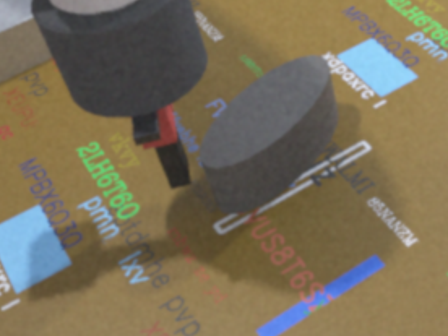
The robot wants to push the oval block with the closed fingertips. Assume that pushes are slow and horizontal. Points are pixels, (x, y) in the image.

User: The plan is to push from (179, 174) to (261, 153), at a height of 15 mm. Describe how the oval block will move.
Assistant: It slides, and turns counterclockwise by about 25° (seen from above).
